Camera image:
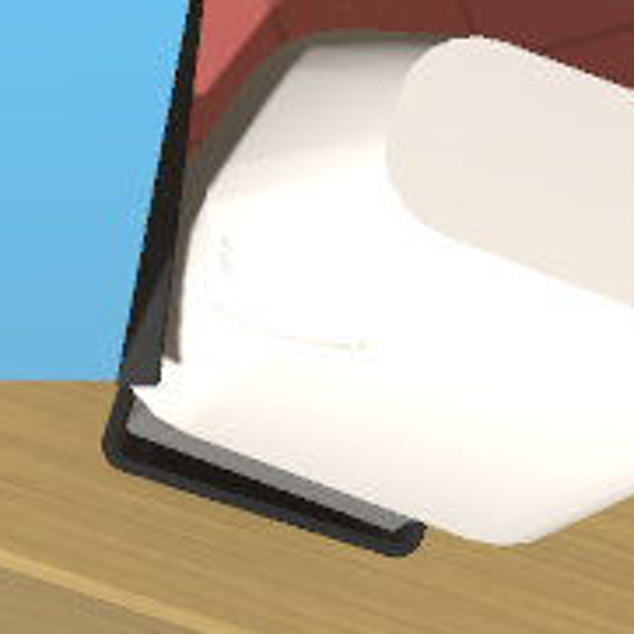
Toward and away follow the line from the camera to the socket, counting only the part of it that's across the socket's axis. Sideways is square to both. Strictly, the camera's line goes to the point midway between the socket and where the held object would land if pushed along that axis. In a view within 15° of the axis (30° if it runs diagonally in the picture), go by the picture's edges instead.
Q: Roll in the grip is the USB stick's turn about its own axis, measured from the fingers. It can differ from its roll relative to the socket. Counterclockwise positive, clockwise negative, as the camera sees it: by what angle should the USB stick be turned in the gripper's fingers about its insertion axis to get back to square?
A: 20°
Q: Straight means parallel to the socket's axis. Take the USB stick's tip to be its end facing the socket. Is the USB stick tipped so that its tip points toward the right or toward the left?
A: Its tip points toward the left.
